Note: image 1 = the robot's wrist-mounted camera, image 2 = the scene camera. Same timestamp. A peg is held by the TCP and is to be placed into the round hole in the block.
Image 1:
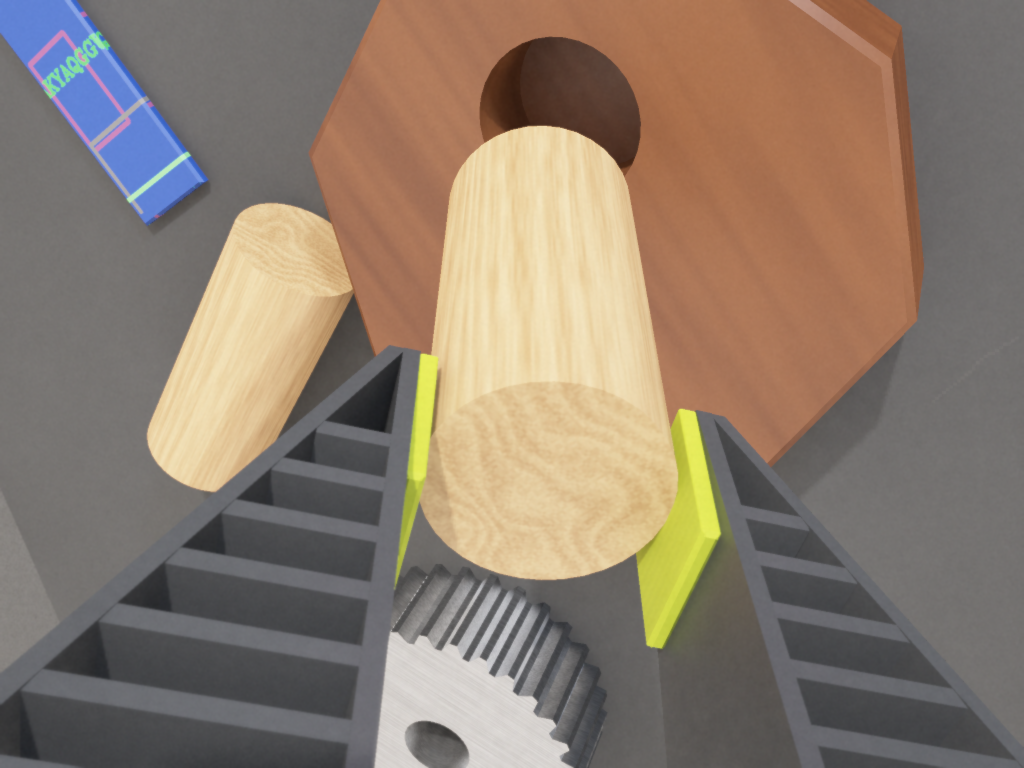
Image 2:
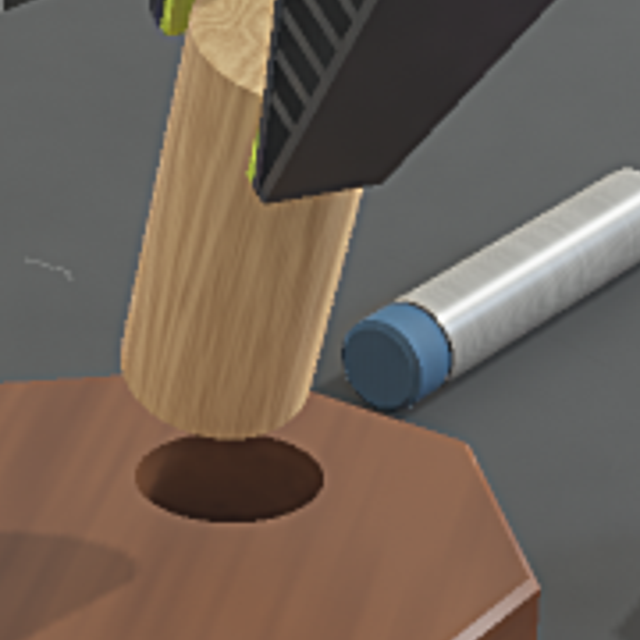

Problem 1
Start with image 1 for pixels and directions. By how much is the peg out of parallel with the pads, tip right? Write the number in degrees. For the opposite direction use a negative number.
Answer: 0
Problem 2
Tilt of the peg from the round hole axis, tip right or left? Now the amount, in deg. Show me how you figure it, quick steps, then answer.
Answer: Tip at (539, 211)
50 mm back along its center line: (546, 452)
If it were straight, that would be at (368, 396)
The difference has a component of 167.1 px right
At about 9.84 px/mm, that's 167.1 / 9.84 = 17.0 mm
Its tail end leans asin(17.0 / 50) = 20° that way, so its tip points left
So: Left, 20 degrees
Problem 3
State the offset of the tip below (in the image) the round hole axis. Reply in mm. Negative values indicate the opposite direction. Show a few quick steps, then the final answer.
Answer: Tip at (539, 211), round hole at (558, 123)
Gap along the axis ≈ 19.0 mm
Pushed straight in, it lands at (582, 165)
Its miss has a component of 39.3 px down in the image
Scale that way ≈ 6.7 px/mm
Offset = 39.3 / 6.7 = 5.9 mm
So: 5.9
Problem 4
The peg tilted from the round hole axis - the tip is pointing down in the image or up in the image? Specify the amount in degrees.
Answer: Up, 5 degrees
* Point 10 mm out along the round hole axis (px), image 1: (535, 144)
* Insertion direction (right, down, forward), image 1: [0.35, -0.48, 0.81]
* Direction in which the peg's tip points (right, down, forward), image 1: [0.01, -0.58, 0.81]
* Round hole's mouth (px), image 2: (229, 476)
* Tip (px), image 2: (215, 368)
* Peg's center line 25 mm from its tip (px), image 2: (249, 224)
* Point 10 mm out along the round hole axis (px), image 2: (230, 407)
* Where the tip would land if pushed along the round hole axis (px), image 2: (213, 501)
